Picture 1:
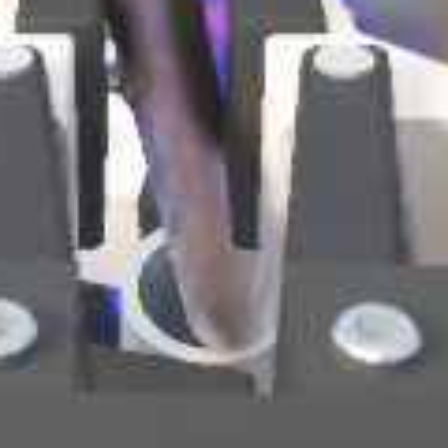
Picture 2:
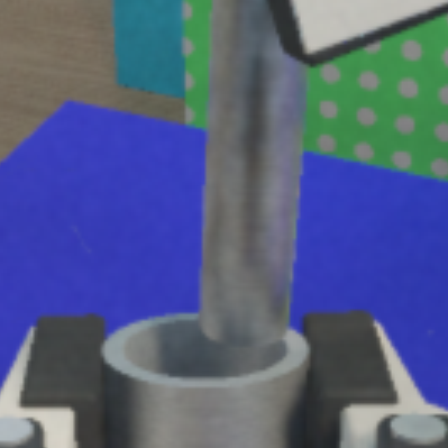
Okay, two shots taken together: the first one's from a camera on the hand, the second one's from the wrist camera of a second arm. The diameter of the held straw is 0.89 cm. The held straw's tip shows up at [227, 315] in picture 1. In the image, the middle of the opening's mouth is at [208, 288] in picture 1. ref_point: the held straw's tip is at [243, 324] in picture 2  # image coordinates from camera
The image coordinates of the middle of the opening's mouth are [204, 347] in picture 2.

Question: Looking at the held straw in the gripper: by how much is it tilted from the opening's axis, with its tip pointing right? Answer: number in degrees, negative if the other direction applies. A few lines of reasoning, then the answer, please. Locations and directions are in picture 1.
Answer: Tip at [227, 315]
30 mm back along its center line: [186, 141]
If it were straight, that would be at [239, 140]
The difference has a component of 52.7 px left
At about 10.15 px/mm, that's 52.7 / 10.15 = 5.2 mm
Its tail end leans asin(5.2 / 30) = 10° that way, so its tip points right
=> 10

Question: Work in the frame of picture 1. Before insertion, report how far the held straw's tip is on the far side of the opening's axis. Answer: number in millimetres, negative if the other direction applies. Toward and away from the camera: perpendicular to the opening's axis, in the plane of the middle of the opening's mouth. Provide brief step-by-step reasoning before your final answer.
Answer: Picture 1: tip at [227, 315], opening at [208, 288]
Picture 2: tip at [243, 324], opening at [204, 347]
Let g be the gap along the axis, d the offset away from picture 1's camera, and s the offset to the right in picture 1
s ≈ 2.3 mm
In picture 1 it looks -2.9 mm out along the axis: 0.58 g + 0.81 d - 0.01 s = -2.9
In picture 2 it looks 2.3 mm out along the axis: 0.93 g - 0.06 d + 0.36 s = 2.3
Solving: g = 1.3 mm, d = -4.5 mm
=> -4.5
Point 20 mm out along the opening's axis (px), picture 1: [214, 177]
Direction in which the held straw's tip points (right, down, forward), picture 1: [0.22, 0.71, 0.67]
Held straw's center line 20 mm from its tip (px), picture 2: [254, 138]
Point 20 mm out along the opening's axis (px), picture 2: [203, 148]
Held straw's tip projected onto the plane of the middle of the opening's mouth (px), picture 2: [243, 336]
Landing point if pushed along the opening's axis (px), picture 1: [226, 321]

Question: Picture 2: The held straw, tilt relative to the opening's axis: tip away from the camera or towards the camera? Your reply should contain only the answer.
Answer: Away
